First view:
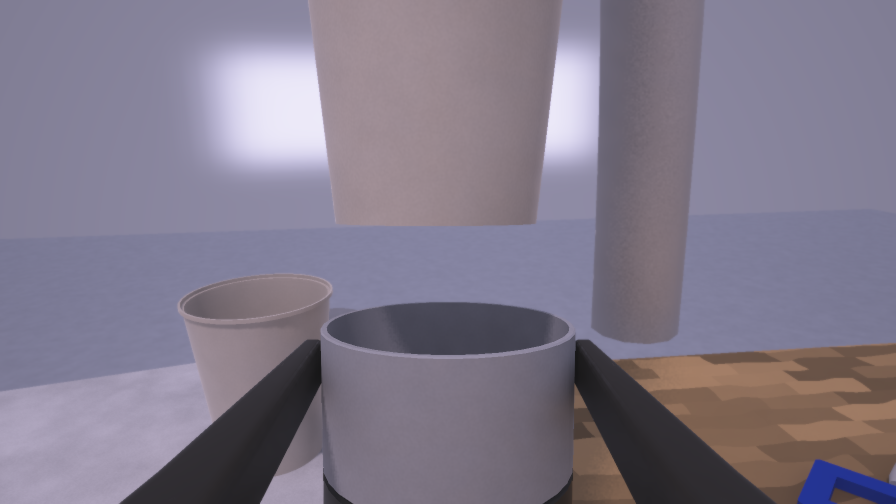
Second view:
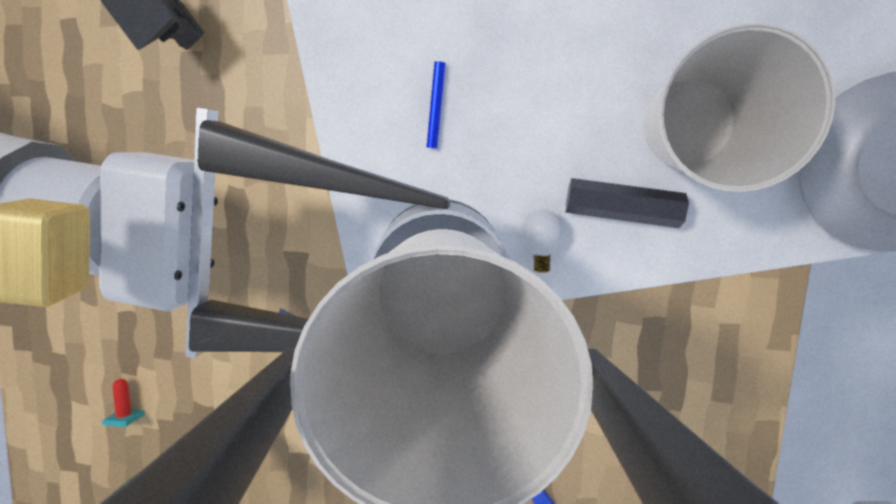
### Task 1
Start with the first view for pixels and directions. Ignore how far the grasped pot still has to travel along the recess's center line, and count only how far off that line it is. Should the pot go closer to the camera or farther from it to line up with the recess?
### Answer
Closer
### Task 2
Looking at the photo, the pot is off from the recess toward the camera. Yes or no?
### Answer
No
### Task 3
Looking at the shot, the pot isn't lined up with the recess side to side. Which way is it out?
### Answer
Left
